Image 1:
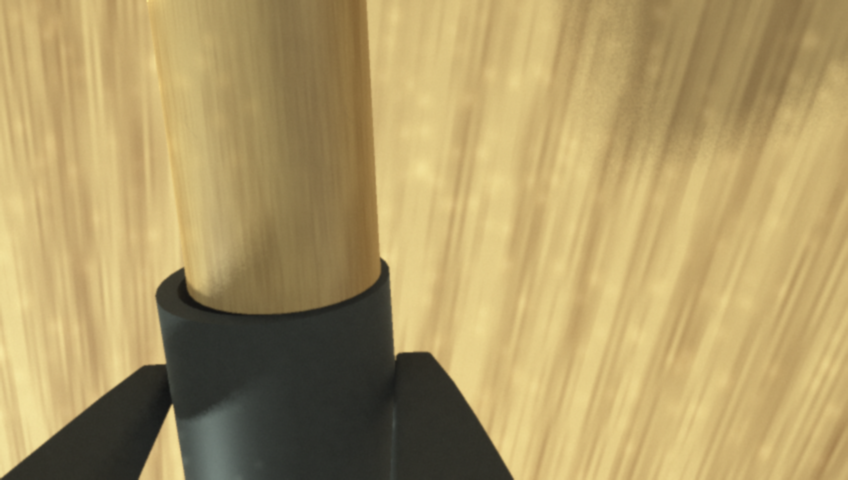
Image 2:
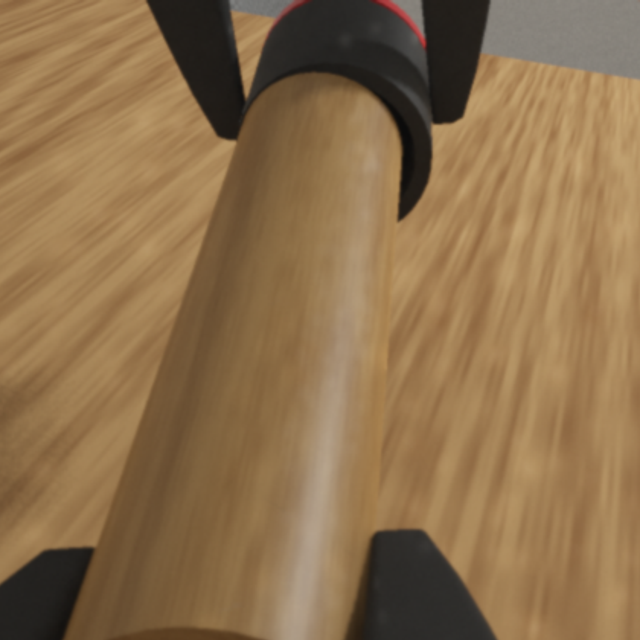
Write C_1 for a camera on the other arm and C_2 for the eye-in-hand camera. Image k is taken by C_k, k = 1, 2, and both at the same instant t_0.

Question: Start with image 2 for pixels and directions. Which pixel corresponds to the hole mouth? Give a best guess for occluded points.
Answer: (334, 156)

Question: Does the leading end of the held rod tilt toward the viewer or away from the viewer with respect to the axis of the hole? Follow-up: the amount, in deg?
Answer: Away, 1°

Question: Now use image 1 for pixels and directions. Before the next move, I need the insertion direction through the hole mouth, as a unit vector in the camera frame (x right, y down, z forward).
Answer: [0.04, 0.95, 0.31]

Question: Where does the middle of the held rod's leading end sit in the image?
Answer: (285, 274)

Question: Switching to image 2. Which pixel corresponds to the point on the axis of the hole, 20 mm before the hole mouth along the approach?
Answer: (328, 206)

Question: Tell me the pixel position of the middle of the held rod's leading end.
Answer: (321, 149)

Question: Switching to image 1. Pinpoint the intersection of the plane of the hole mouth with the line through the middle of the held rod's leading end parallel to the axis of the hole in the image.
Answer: (286, 281)

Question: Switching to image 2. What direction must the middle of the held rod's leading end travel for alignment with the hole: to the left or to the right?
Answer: Right

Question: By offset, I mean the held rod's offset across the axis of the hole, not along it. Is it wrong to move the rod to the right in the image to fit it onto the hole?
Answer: No

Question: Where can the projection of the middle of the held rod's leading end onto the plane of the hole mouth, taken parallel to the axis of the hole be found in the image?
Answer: (321, 146)

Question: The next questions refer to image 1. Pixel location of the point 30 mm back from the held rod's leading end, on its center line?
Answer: (267, 83)

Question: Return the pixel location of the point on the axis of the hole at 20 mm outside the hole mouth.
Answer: (262, 156)

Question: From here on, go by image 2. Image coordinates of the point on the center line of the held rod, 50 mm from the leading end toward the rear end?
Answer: (293, 287)

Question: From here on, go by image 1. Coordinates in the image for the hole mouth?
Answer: (275, 277)

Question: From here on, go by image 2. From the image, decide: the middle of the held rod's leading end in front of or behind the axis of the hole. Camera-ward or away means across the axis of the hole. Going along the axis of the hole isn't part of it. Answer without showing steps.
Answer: In front

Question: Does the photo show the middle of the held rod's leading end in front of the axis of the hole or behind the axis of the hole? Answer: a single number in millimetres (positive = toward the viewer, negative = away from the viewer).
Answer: +1.6

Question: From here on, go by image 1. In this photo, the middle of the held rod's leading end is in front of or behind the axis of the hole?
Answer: In front

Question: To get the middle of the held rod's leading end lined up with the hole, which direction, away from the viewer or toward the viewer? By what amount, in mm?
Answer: Away, 2.6 mm

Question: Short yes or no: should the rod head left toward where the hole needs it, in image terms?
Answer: Yes

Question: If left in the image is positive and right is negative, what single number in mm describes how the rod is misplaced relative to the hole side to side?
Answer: -1.7 mm
